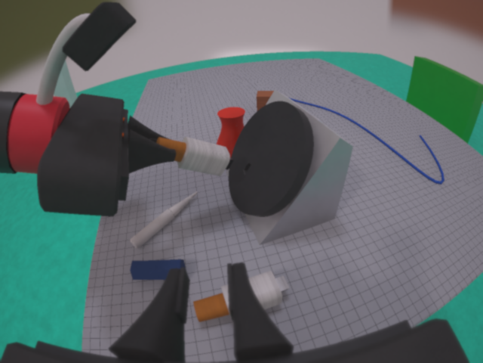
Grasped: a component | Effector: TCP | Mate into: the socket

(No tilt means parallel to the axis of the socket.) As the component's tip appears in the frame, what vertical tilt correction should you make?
Tip tilted down

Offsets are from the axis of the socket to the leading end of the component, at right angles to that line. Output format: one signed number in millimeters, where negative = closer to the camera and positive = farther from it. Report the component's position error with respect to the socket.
-7

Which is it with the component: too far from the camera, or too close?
Too close to the camera, 7 mm.

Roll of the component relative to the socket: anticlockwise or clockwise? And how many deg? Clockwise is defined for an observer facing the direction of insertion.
Hard to tell from this view: probably between 36° clockwise and 2° anticlockwise. I'd look again from closer, or from another side.

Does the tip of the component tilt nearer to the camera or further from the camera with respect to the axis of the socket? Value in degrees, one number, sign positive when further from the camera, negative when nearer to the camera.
2

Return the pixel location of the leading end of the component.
[230, 163]

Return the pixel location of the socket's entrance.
[246, 167]

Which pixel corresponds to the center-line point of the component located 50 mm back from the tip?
[184, 152]

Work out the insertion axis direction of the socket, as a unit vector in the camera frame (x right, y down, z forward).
[0.82, 0.23, 0.52]

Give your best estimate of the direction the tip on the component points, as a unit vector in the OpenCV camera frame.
[0.82, 0.15, 0.55]

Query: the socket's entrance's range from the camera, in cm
26.9 cm

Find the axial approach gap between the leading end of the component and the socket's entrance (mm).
25 mm

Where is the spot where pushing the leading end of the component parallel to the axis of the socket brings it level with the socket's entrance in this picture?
[249, 169]
